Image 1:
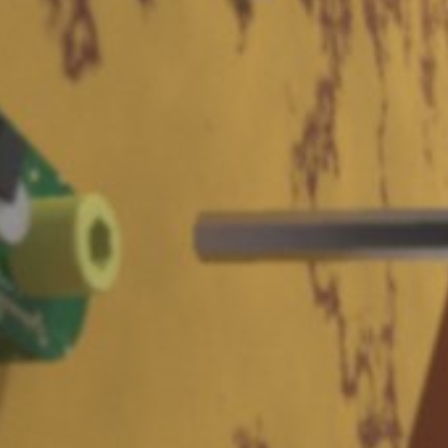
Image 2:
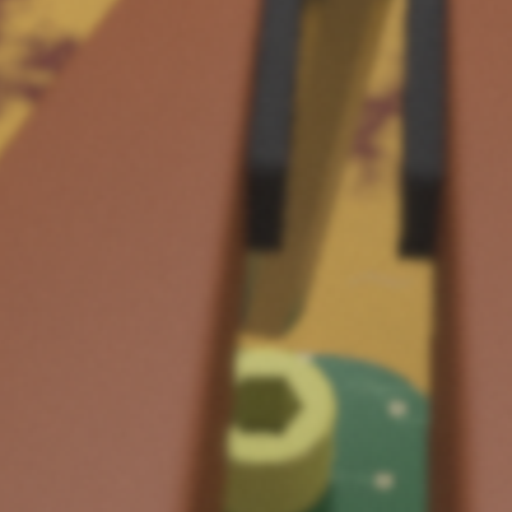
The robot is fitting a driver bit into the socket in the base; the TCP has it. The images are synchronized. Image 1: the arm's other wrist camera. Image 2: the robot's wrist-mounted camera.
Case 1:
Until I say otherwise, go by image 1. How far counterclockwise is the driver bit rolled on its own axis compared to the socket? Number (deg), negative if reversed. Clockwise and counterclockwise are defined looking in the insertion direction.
-1
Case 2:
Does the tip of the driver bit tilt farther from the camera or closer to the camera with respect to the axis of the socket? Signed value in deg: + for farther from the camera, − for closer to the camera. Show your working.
Tip at (197, 237)
20 mm back along its center line: (363, 235)
If it were straight, that would be at (360, 226)
The difference has a component of 4.9 px farther from the camera
At about 1.73 px/mm, that's 4.9 / 1.73 = 2.8 mm
Its back end leans asin(2.8 / 20) = 8° that way, so its tip points closer to the camera
=> -8
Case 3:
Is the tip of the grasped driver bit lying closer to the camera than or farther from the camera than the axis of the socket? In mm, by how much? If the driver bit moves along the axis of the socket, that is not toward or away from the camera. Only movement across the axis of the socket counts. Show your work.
Image 1: tip at (197, 237), socket at (100, 244)
Image 2: tip at (263, 313), socket at (263, 404)
Let g be the gap along the axis, d the offset away from image 1's camera, and s the offset downward in image 1
s ≈ 0.0 mm
In image 1 it looks 11.2 mm out along the axis: 0.91 g + 0.42 d = 11.2
In image 2 it looks -0.1 mm across the axis (right is positive): 0.91 d + 0.42 s = -0.1
Solving: g = 12.4 mm, d = -0.1 mm
=> Closer, 0.1 mm
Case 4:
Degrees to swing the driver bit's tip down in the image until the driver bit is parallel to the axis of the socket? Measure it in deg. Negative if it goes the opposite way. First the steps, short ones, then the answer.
Tip at (197, 237)
20 mm back along its center line: (363, 235)
If it were straight, that would be at (360, 226)
The difference has a component of 8.7 px down in the image
At about 8.36 px/mm, that's 8.7 / 8.36 = 1.0 mm
Its back end leans asin(1.0 / 20) = 3° that way, so its tip points up in the image
=> 3
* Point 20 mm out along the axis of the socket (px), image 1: (258, 233)
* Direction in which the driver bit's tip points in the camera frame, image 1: [-1.00, 0.01, -0.02]
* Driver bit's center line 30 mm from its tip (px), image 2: (333, 45)
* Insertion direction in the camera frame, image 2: [-0.04, 0.72, 0.70]
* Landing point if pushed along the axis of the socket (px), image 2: (262, 404)
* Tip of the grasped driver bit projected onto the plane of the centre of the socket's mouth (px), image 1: (100, 243)
